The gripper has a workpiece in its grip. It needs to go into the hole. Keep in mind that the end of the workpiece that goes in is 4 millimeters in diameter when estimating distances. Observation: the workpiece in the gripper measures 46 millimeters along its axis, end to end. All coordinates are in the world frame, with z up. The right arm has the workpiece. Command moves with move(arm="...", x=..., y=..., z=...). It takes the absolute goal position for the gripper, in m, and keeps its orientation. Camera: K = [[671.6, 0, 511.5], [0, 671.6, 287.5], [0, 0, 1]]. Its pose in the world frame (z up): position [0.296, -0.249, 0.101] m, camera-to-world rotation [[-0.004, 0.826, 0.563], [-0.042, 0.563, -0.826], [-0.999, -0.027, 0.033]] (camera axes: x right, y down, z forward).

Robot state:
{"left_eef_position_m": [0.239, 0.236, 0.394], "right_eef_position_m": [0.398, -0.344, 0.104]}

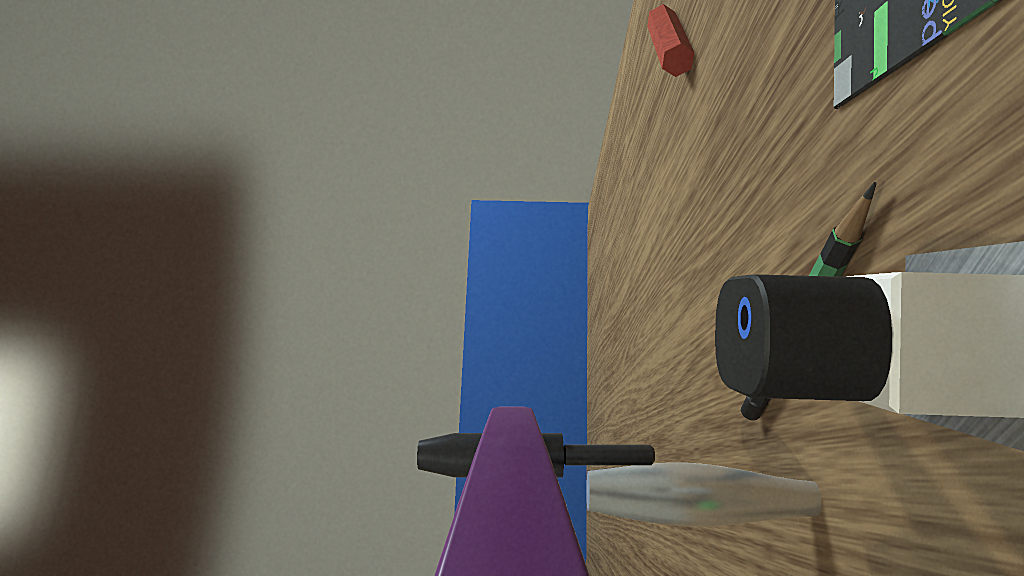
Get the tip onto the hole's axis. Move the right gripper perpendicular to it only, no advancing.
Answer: move(arm="right", x=0.365, y=-0.346, z=0.104)

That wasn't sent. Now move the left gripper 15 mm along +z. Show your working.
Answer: Now at [0.239, 0.236, 0.394]
Move by [0.000, 0.000, 0.015]
x: 0.239 + 0.000 = 0.239
y: 0.236 + 0.000 = 0.236
z: 0.394 + 0.015 = 0.409
=> move(arm="left", x=0.239, y=0.236, z=0.409)
